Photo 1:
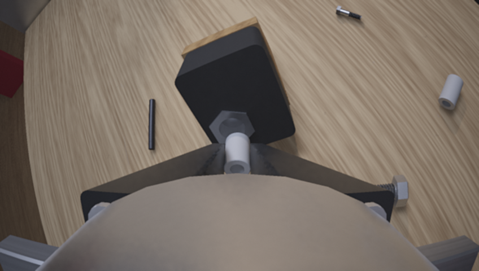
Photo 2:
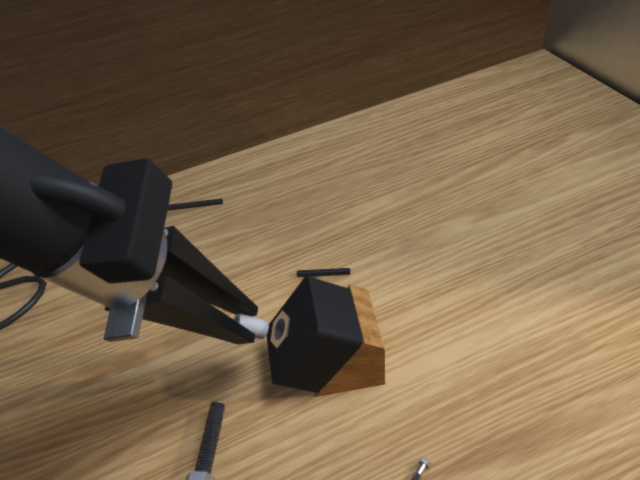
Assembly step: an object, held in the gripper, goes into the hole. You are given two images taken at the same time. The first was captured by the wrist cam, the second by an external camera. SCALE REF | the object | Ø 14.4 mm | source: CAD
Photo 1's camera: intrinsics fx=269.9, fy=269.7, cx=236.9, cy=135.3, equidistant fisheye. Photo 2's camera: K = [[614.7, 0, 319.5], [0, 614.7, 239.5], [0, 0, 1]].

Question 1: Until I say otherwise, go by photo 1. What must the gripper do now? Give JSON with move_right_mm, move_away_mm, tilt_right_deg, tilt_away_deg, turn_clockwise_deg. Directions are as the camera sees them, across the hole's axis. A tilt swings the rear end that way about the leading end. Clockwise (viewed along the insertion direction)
{"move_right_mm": -3.6, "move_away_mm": 0.2, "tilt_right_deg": 1, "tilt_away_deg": 1, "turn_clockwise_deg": 0}
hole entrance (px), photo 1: [232, 129]
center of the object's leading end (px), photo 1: [237, 142]
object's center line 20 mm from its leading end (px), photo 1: [237, 165]
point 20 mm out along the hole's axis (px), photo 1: [231, 150]
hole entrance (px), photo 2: [279, 329]
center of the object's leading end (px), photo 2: [263, 330]
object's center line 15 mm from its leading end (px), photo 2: [245, 325]
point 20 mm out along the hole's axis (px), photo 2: [255, 323]
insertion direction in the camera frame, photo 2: [0.85, 0.28, 0.45]
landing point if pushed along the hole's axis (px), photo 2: [279, 333]
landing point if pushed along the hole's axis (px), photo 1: [237, 129]
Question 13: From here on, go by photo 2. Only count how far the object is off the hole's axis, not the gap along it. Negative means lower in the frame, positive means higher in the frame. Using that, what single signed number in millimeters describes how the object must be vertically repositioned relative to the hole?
+3.4 mm
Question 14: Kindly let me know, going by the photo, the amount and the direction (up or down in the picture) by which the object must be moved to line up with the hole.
Up, 3.4 mm
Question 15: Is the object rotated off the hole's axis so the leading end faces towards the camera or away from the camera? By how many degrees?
away, 1°
